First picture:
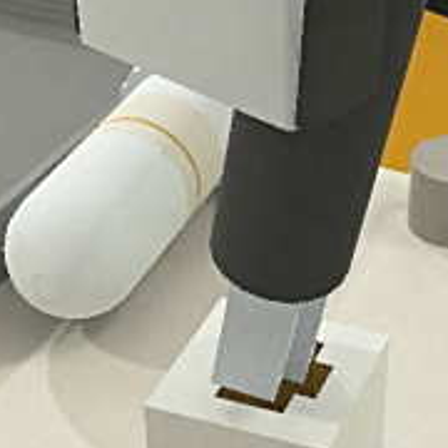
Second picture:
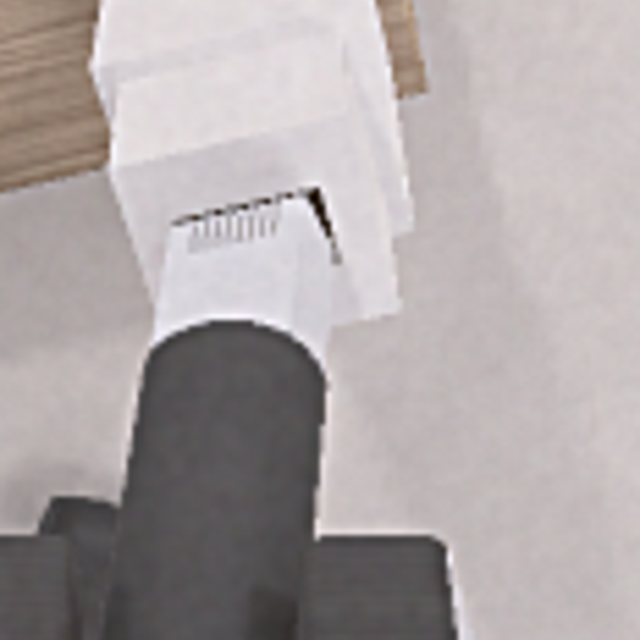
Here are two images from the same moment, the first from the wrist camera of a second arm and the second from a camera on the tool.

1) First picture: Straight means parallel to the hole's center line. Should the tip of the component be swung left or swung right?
It should be swung right.
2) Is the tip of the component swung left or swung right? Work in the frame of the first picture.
It's swung left.
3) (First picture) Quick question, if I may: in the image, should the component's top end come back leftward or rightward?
It should come back 9° leftward.
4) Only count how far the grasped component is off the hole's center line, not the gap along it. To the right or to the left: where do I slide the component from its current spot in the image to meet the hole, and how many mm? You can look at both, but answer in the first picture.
To the right, 1.4 mm
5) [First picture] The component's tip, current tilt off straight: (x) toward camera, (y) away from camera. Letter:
y
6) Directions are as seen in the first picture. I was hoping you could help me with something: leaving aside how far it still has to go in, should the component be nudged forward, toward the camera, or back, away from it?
forward
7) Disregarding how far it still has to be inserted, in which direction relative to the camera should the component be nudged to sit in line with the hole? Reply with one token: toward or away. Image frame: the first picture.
toward
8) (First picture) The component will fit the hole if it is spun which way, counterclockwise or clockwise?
clockwise
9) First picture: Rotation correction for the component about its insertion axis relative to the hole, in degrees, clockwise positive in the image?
+8
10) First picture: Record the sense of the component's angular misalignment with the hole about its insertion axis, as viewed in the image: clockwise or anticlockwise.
anticlockwise
